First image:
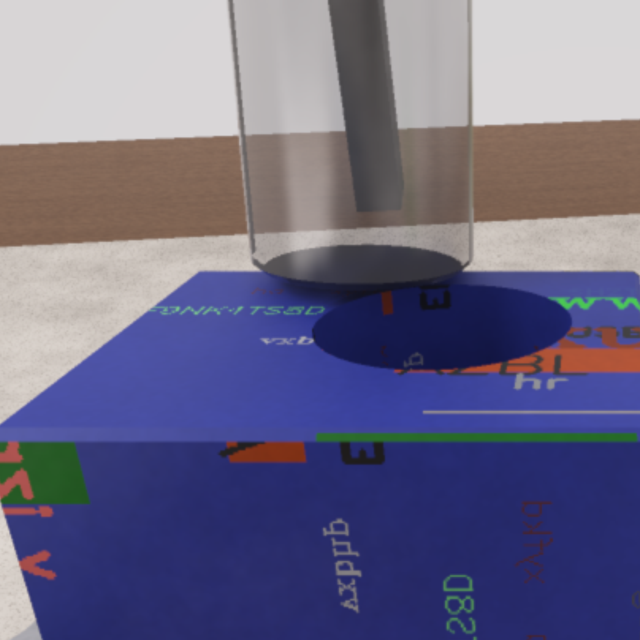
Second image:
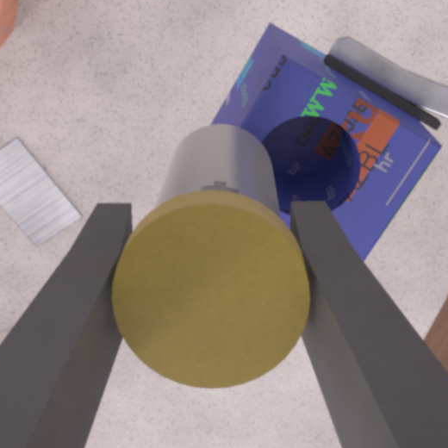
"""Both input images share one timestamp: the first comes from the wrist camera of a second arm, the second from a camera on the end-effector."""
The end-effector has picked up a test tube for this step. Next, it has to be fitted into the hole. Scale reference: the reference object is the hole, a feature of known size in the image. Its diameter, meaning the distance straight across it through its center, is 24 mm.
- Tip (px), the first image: (365, 265)
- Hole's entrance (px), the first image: (444, 322)
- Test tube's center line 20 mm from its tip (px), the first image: (355, 69)
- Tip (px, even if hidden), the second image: (220, 174)
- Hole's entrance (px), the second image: (307, 167)
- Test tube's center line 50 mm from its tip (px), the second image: (214, 246)
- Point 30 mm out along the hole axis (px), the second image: (322, 213)
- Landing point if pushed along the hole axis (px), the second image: (220, 173)
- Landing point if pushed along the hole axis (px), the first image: (365, 272)
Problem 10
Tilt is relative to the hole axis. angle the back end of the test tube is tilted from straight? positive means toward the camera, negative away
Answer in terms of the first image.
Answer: -2°
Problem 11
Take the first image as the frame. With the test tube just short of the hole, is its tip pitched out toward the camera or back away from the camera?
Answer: Out toward the camera
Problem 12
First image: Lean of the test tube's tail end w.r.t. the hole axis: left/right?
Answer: Right
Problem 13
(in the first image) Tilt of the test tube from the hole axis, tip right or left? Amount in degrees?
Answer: Left, 3°
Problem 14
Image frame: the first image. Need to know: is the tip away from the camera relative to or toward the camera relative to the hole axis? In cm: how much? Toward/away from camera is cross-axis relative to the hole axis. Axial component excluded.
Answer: Away, 1.8 cm
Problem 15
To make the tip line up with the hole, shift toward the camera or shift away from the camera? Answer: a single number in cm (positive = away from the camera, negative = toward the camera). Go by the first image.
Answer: -1.8
